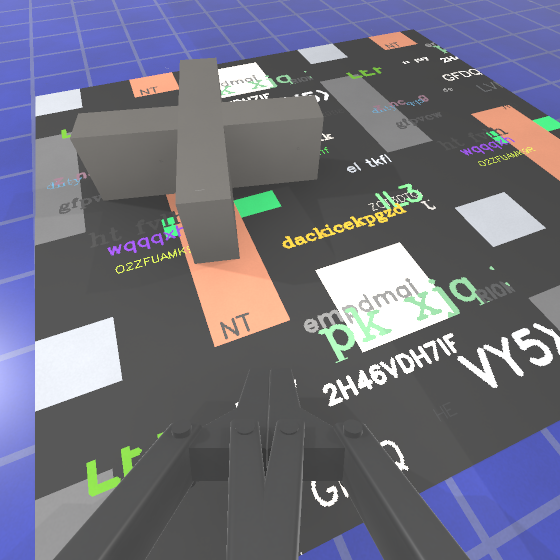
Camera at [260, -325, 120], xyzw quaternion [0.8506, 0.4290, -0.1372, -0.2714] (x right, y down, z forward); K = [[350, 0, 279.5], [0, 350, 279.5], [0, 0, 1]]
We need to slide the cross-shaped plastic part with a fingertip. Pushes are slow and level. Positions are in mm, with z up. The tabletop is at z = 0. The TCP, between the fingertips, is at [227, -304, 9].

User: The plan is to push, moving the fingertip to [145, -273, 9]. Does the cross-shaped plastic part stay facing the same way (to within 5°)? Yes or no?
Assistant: Yes

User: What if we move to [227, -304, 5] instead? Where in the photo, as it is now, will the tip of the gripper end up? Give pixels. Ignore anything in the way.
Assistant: [270, 386]

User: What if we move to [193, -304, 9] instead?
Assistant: [216, 307]
